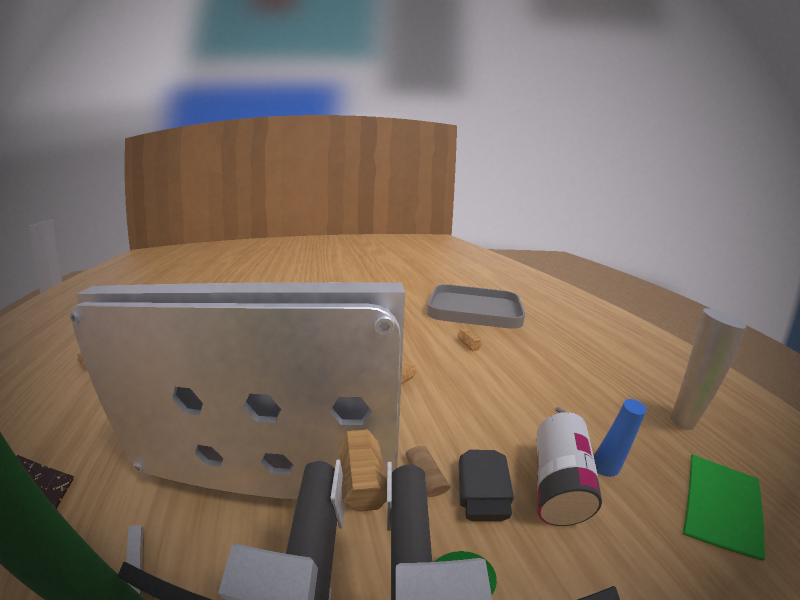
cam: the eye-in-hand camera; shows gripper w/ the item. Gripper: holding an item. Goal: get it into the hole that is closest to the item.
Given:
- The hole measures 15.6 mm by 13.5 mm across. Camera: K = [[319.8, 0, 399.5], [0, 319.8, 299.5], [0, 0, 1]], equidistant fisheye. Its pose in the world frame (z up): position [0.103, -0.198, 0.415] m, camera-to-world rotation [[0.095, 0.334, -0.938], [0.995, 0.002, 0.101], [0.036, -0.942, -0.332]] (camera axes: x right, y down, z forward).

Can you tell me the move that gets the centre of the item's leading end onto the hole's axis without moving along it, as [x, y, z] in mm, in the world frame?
[0.0, -2.5, 9.4]
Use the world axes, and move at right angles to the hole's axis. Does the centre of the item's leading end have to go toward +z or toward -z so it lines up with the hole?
+z
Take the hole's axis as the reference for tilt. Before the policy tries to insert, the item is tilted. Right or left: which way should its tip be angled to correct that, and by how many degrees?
Right, 5.3 degrees
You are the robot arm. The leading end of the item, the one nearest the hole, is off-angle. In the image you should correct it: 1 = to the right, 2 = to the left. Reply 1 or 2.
1
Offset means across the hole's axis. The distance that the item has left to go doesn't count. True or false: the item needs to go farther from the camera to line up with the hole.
False
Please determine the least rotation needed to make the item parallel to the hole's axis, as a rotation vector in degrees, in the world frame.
[0, 3, -6]
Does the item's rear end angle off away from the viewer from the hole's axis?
No
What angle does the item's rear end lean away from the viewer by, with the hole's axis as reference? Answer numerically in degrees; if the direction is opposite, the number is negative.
-3.5
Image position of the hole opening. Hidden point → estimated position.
[350, 411]
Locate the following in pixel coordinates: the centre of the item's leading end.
[358, 442]
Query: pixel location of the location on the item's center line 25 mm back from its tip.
[365, 493]
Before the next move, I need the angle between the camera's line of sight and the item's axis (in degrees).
41.9°
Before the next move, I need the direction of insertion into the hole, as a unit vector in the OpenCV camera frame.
[-0.09, -0.33, 0.94]
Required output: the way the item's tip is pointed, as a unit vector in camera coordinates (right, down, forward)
[-0.19, -0.28, 0.94]
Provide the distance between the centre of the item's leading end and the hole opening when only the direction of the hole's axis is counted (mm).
6.7 mm
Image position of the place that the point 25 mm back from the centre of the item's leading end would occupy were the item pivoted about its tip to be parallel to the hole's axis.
[358, 496]
